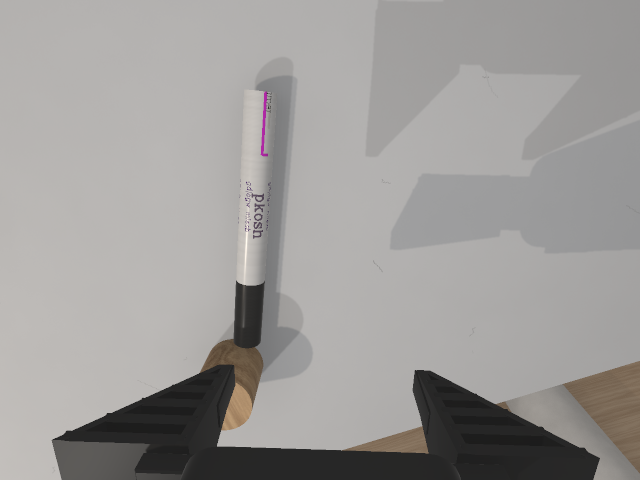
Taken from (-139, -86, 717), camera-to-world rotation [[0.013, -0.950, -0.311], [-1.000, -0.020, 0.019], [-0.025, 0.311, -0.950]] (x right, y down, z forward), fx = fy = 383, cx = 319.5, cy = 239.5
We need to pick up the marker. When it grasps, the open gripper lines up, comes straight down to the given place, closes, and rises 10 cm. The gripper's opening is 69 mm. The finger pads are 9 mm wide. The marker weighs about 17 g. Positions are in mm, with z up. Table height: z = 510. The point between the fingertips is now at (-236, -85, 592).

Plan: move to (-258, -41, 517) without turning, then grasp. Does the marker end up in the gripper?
Yes.

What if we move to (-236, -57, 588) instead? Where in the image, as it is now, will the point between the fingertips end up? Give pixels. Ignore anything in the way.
(252, 368)

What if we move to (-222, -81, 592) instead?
(311, 347)
